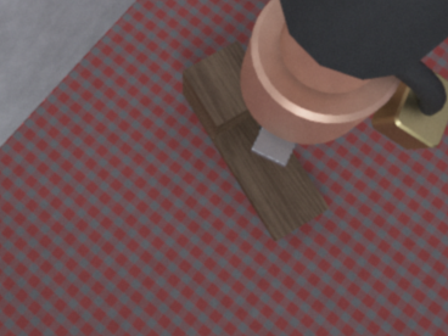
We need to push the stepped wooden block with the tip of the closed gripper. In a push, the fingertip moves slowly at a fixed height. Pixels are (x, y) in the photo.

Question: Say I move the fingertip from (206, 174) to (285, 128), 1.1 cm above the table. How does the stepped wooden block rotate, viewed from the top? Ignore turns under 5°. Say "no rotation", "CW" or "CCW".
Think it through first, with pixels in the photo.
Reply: In the photo, it goes mostly right.
The center of mass is at (238, 119).
The push's line passes below the center of mass.
Pushing right, below the center of mass, turns it counterclockwise.
Answer: CCW
